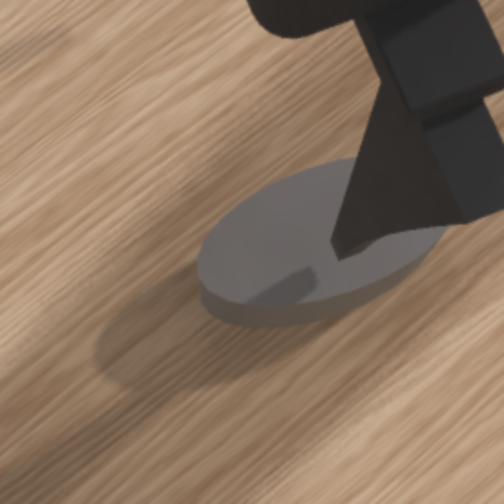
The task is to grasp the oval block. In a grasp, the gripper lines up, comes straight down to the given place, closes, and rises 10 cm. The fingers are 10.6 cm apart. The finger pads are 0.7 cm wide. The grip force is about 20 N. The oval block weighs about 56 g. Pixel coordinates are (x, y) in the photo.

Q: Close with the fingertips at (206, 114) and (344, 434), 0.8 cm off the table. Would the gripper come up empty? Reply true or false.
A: false
